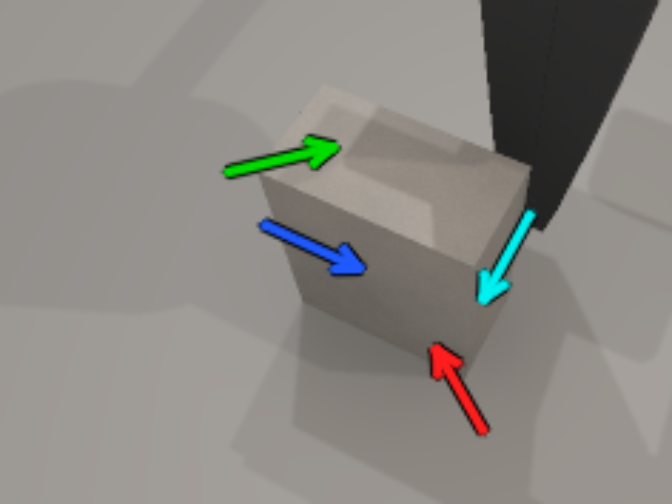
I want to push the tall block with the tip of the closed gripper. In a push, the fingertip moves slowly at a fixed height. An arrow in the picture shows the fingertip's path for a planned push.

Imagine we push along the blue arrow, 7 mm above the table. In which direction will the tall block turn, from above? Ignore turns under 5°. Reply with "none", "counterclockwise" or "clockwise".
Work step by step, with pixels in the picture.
The push goes from (264, 224) to (359, 268).
In the picture, it goes mostly right.
The center of mass is at (400, 244). Projected to the push's height, it's at (404, 289).
The push's line passes through the center of mass.
Pushing right, through the center of mass, slides it with almost no turn.
Answer: none
